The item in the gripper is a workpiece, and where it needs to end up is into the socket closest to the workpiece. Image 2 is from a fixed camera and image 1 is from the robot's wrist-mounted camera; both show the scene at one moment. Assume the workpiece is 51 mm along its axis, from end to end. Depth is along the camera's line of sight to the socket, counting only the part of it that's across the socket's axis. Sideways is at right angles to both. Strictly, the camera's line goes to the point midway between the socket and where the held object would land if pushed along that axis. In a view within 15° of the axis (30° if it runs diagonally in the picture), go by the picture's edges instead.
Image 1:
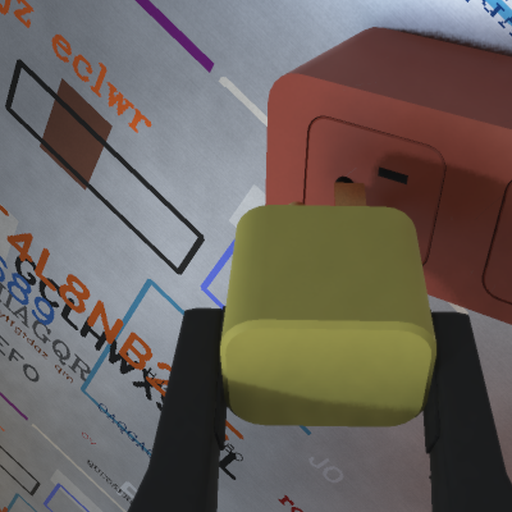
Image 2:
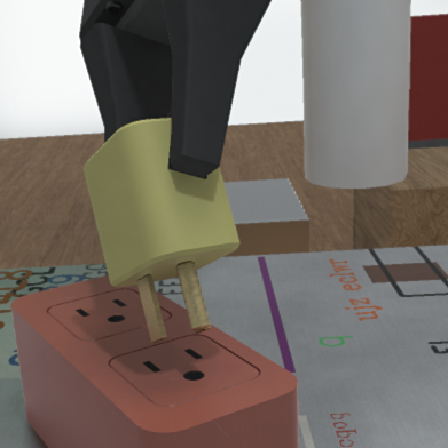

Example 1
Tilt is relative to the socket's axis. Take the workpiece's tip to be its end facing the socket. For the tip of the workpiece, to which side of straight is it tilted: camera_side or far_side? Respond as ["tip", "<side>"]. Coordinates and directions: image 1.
["tip", "far_side"]
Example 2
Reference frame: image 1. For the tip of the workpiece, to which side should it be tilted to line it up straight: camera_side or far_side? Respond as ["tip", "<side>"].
["tip", "camera_side"]
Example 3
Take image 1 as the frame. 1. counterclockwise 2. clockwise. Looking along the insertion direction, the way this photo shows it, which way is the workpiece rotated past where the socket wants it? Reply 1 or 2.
1
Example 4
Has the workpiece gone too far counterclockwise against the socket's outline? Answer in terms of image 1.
Yes
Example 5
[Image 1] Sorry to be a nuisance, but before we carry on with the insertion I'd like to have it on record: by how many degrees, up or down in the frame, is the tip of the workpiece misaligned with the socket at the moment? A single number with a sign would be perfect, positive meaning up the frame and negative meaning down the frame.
+25.5°
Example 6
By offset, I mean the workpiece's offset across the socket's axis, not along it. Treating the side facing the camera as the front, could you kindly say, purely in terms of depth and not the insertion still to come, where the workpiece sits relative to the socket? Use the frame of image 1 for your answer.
Behind it
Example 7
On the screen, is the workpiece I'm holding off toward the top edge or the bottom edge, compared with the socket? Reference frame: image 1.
top
